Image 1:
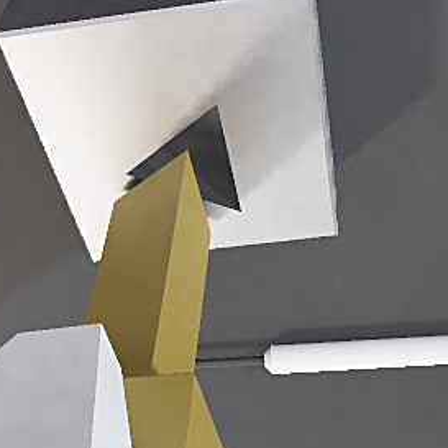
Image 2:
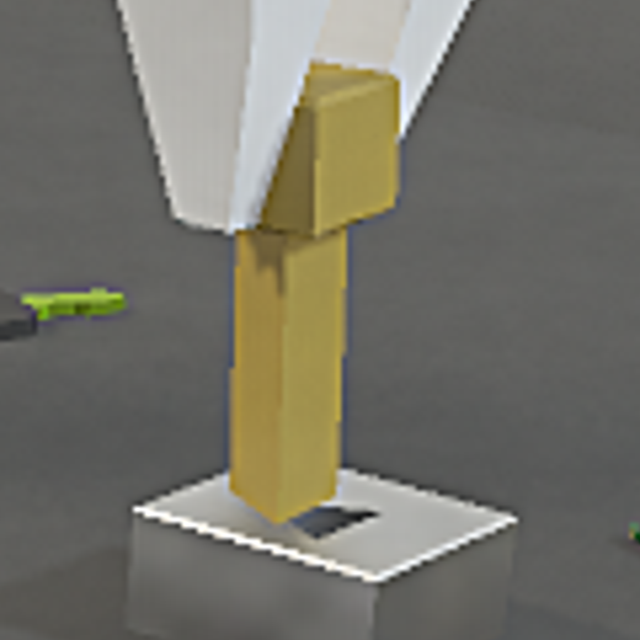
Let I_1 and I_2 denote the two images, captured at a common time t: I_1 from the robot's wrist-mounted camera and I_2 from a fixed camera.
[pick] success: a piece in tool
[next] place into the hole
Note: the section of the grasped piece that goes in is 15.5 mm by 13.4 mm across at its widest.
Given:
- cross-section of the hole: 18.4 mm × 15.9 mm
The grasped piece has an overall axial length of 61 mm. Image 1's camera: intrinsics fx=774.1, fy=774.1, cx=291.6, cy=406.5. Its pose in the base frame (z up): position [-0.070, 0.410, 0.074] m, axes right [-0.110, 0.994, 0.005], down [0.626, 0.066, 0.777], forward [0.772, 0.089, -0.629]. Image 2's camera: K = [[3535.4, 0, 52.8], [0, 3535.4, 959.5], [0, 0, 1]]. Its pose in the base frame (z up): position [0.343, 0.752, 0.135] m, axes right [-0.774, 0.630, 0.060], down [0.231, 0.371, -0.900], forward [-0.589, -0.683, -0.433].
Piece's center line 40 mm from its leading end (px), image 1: [133, 411]
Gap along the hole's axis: 1.7 mm
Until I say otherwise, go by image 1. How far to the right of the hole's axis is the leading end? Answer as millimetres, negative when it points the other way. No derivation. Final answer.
-2.8
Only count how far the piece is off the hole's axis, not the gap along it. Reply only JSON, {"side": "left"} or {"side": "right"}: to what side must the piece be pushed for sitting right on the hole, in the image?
{"side": "right"}
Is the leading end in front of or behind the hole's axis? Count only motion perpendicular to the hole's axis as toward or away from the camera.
Behind
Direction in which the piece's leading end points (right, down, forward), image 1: [0.02, -0.81, 0.59]
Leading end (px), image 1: [171, 196]
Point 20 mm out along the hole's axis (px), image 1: [183, 253]
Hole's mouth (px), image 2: [319, 517]
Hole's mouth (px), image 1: [194, 165]
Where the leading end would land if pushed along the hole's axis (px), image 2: [280, 515]
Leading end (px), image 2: [281, 504]
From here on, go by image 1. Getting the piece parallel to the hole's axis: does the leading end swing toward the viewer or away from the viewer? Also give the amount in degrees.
Away, 3°
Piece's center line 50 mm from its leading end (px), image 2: [292, 159]
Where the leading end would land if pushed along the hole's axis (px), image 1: [172, 189]
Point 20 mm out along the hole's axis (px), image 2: [332, 382]
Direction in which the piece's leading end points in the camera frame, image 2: [0.00, 0.89, 0.45]
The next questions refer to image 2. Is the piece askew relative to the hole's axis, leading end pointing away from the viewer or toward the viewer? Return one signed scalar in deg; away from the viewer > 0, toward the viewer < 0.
1
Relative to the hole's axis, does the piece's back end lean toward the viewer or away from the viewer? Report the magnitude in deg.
Toward, 1°
